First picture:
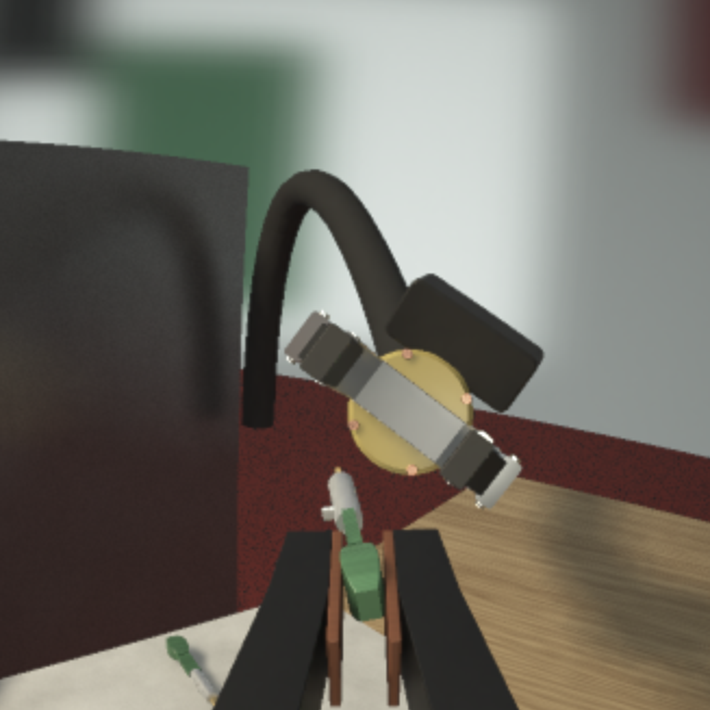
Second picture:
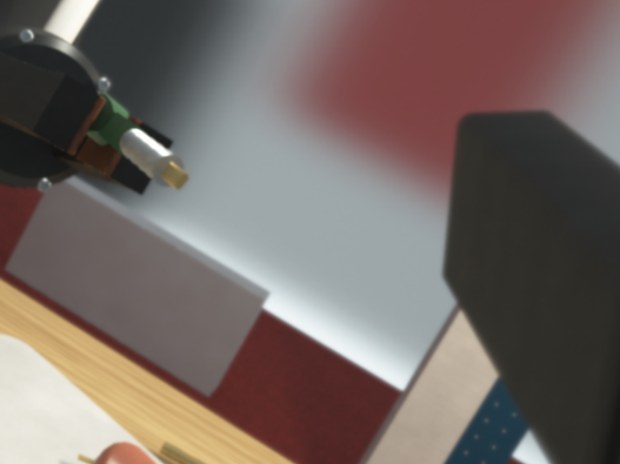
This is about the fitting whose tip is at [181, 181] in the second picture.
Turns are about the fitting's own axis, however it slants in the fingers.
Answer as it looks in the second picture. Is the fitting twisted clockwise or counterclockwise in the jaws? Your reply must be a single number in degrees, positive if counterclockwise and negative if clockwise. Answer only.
-8
